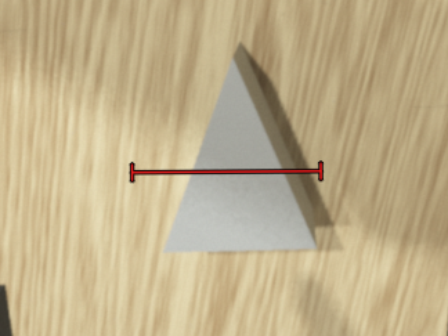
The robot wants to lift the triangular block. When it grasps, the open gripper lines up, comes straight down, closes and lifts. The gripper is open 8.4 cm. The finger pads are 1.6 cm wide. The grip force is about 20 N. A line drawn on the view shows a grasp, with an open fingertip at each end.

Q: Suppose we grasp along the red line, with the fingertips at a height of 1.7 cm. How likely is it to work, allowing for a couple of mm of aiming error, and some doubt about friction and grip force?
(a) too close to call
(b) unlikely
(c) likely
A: c
